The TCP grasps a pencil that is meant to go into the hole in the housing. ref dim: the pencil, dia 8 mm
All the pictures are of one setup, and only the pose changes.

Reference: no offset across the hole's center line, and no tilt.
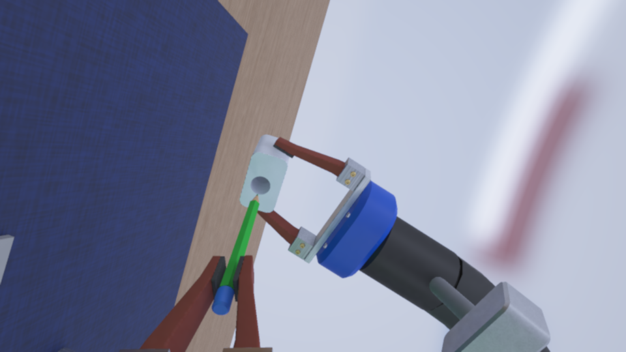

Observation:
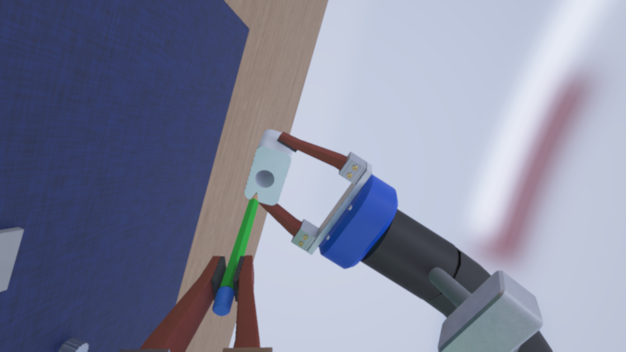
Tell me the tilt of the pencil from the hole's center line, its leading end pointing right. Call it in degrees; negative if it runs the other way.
0
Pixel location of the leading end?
[256, 192]
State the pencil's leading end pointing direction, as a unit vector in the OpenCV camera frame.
[-0.01, -0.38, 0.92]
